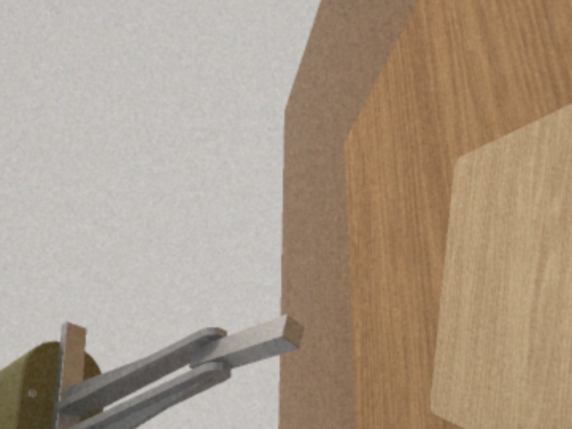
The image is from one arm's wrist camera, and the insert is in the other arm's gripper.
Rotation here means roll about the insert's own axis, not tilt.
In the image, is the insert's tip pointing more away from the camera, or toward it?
toward
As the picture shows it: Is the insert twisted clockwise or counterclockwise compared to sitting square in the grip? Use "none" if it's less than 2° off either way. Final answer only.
clockwise
